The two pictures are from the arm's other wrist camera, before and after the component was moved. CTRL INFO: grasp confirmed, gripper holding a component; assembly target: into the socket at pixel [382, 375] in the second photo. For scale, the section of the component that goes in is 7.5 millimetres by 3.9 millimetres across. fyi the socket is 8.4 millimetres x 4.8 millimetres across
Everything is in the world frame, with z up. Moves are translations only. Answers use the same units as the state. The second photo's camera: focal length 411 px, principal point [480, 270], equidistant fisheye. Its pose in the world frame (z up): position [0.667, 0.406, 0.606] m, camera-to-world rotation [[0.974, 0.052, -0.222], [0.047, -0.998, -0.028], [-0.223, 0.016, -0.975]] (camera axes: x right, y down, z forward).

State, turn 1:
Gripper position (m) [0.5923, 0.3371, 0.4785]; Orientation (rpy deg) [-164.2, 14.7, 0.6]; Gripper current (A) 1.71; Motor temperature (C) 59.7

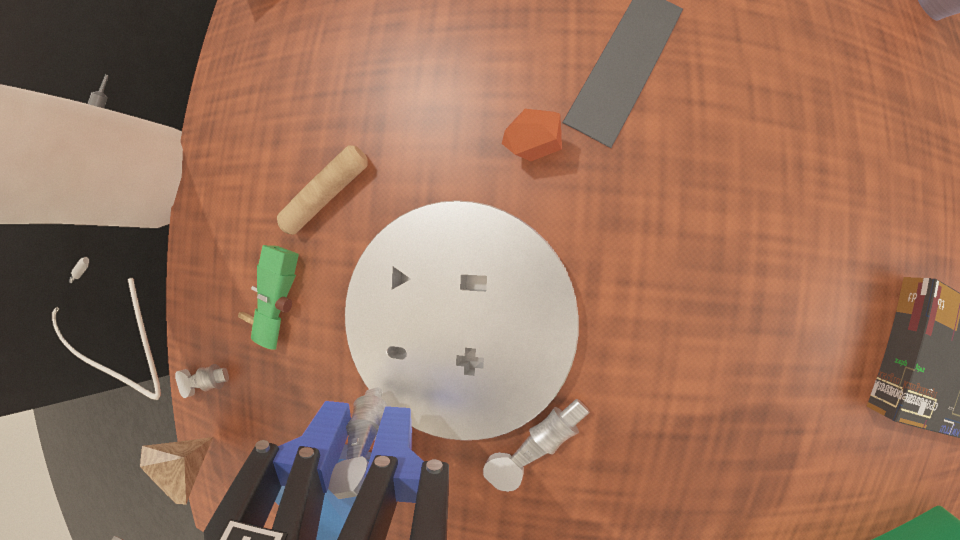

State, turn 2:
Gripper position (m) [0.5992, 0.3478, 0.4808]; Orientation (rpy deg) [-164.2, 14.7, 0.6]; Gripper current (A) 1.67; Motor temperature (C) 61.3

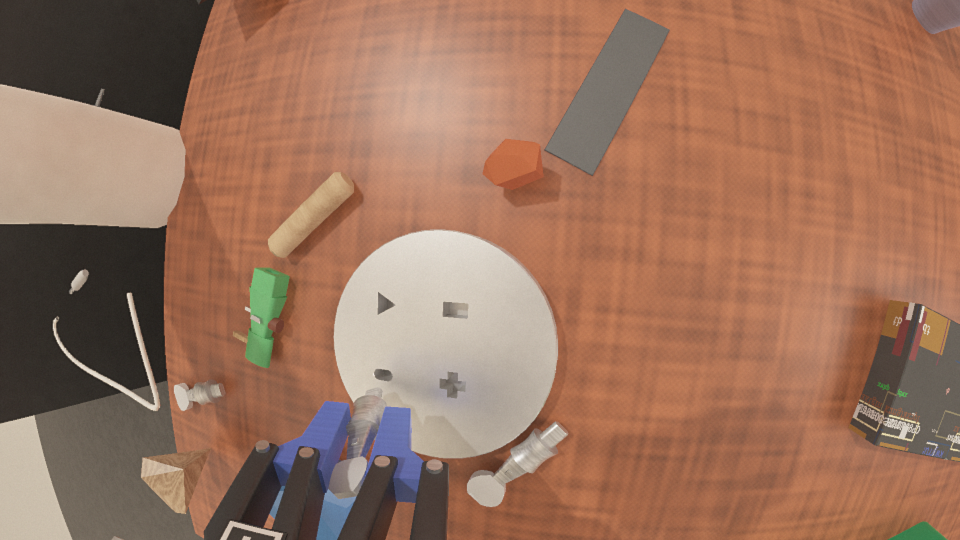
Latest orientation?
[-164.2, 14.7, 0.6]

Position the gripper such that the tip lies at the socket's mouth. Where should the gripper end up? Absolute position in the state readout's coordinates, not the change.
[0.5992, 0.3527, 0.4730]
